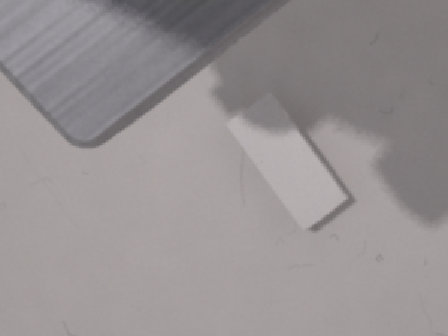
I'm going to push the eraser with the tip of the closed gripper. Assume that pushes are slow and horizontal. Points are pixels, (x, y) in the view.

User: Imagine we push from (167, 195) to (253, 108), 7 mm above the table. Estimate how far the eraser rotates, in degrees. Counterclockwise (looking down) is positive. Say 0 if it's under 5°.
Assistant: -27
